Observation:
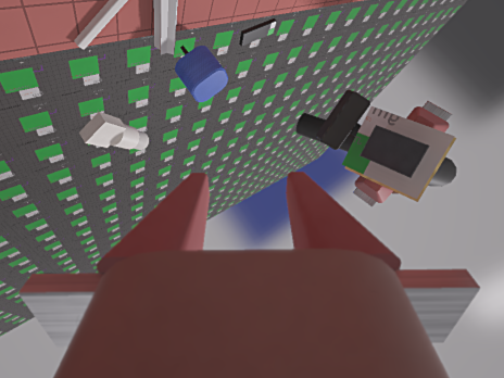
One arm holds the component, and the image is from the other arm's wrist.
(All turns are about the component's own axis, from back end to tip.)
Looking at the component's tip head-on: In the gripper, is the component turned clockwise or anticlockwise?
anticlockwise
